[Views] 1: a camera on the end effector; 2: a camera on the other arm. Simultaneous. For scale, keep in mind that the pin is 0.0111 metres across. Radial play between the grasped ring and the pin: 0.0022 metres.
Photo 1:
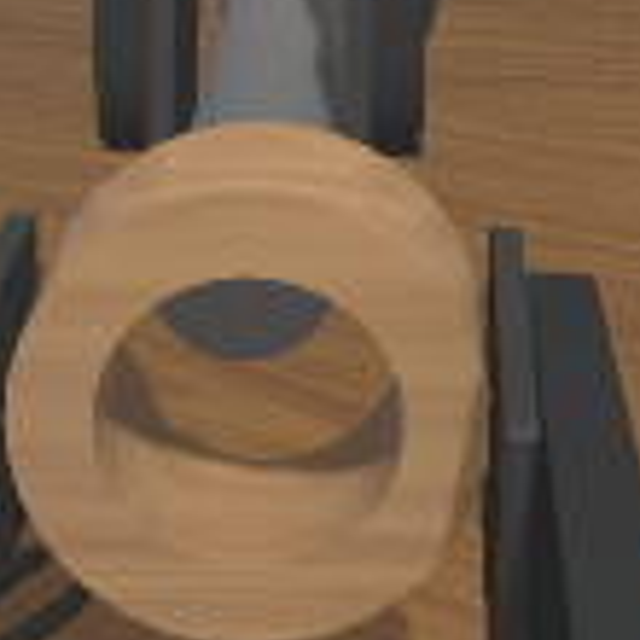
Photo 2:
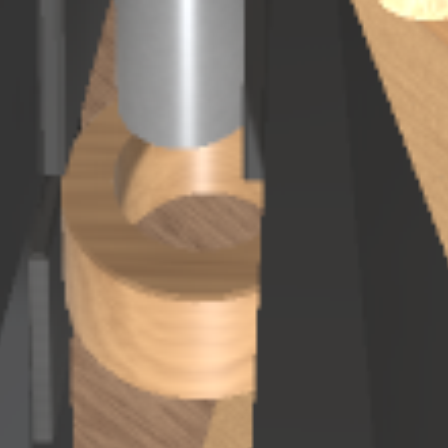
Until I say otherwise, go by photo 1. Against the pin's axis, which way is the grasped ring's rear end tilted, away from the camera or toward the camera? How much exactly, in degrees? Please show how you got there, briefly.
If it were straight, the grasped ring would be seen about 27° from end-on
It's seen about 27° from end-on
Its rear end leans 27 - 27 = 0°
Final answer: 0 deg
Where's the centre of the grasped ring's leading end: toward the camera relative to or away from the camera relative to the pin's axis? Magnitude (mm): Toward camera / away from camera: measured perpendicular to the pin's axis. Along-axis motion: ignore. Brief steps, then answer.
Photo 1: leading end at (263, 329), pin at (243, 273)
Photo 2: leading end at (205, 171), pin at (185, 97)
Let g be the gap along the axis, d the offset away from photo 1's camera, and s the offset to the right in photo 1
s ≈ 1.6 mm
In photo 1 it looks 2.7 mm out along the axis: 0.43 g + 0.9 d - 0.02 s = 2.7
In photo 2 it looks 5.8 mm out along the axis: 0.74 g - 0.67 d - 0.04 s = 5.8
Solving: g = 7.4 mm, d = -0.5 mm
Final answer: Toward, 0.5 mm
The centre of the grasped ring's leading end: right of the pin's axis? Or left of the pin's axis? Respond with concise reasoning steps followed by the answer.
Leading end at (263, 329), pin at (243, 273)
Gap along the axis ≈ 7.4 mm
Pushed straight on, it lands at (272, 270)
Its miss has a component of 27.9 px right
Scale that way ≈ 17.03 px/mm
Offset = 27.9 / 17.03 = 1.6 mm
Final answer: Right
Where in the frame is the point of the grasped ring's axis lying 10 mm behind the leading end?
(248, 423)
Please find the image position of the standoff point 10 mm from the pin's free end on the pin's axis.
(227, 355)
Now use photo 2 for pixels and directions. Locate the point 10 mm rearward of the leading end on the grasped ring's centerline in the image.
(205, 264)
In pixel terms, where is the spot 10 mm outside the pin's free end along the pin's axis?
(186, 193)
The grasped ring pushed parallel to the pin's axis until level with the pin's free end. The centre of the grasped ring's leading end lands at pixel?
(205, 99)
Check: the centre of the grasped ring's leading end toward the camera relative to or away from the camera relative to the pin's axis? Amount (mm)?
Toward, 0.4 mm
